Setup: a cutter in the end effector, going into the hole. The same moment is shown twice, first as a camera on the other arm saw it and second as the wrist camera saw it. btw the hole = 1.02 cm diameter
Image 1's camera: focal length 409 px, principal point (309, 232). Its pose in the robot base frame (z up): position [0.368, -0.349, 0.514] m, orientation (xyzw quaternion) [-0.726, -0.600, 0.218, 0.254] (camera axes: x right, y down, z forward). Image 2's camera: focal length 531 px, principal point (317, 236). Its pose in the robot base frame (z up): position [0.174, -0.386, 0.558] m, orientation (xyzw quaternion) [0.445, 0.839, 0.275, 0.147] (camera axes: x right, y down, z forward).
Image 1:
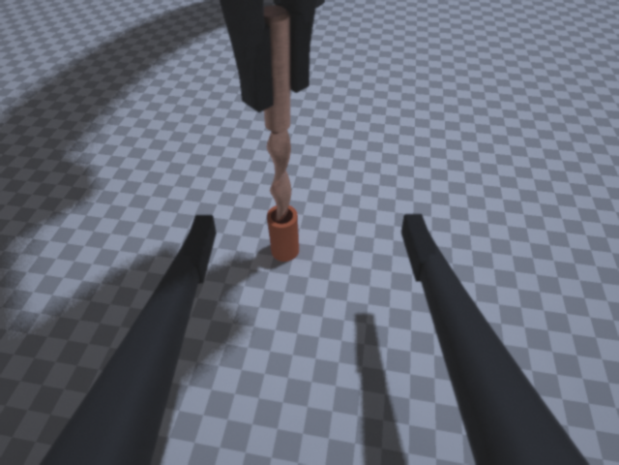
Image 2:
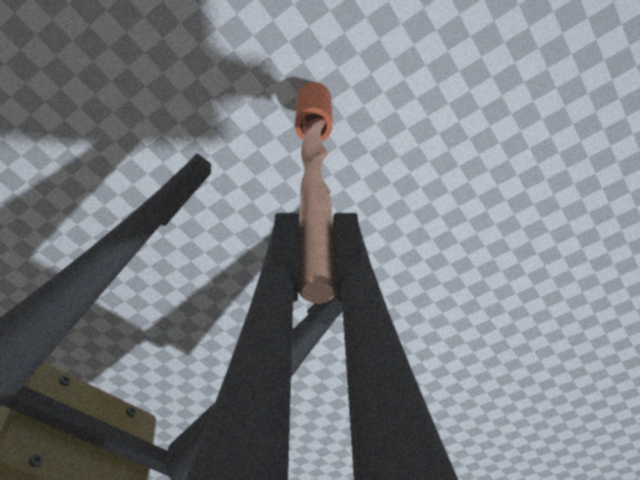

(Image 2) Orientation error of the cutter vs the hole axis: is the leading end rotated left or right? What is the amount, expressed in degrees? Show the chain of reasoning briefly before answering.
Leading end at (314, 124)
50 mm back along its center line: (315, 202)
If it were straight, that would be at (313, 196)
The difference has a component of 2.8 px right
At about 3.38 px/mm, that's 2.8 / 3.38 = 0.8 mm
Its rear end leans asin(0.8 / 50) = 1° that way, so its leading end points left
Answer: 1 deg left

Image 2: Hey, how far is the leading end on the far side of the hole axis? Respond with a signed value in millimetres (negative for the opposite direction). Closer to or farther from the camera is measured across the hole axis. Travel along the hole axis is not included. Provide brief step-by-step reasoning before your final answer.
Image 2: leading end at (314, 124), hole at (313, 125)
Image 1: leading end at (281, 214), hole at (282, 215)
Let g be the gap along the axis, d the offset away from image 2's camera, and s the offset to the right in image 2
s ≈ 0.2 mm
In image 2 it looks -0.4 mm out along the axis: 0.42 g + 0.91 d = -0.4
In image 1 it looks 0.6 mm out along the axis: 0.66 g - 0.6 d + 0.45 s = 0.6
Solving: g = 0.3 mm, d = -0.6 mm
Answer: -0.6

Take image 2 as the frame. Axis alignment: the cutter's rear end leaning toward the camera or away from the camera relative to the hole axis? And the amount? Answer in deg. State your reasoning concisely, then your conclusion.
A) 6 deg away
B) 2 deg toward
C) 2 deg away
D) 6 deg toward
If it were straight, the cutter would be seen about 25° from end-on
It's seen about 27° from end-on
Its rear end leans 27 - 25 = 2° away from the camera, so its leading end points toward the camera
Answer: C
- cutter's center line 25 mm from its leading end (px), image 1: (279, 173)
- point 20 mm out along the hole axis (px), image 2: (313, 150)
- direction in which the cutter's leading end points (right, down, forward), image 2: [-0.01, -0.62, 0.78]
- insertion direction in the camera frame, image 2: [0.00, -0.59, 0.81]
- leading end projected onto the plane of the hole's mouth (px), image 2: (314, 124)
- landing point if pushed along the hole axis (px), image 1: (281, 214)
